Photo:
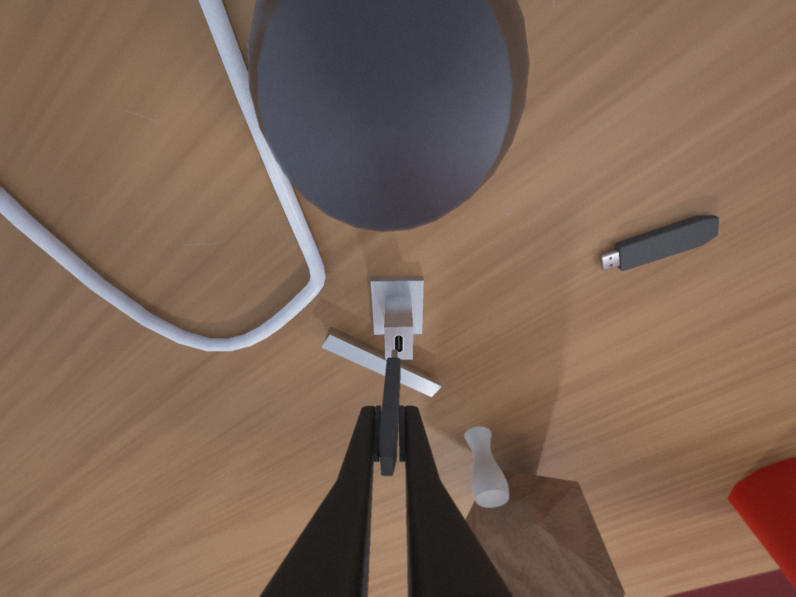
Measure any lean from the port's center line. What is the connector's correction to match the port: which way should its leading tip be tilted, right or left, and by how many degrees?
Left, 3 degrees

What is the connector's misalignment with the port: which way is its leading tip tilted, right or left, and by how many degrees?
Right, 3 degrees

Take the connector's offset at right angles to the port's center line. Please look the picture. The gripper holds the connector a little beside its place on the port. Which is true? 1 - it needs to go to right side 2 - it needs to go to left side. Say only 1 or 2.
1

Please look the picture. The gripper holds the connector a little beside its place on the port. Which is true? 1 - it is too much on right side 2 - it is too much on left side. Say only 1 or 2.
2

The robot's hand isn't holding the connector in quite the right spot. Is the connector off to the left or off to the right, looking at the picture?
It's off to the left.

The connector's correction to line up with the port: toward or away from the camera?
Away

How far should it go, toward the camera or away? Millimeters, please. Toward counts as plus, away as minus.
-2 mm
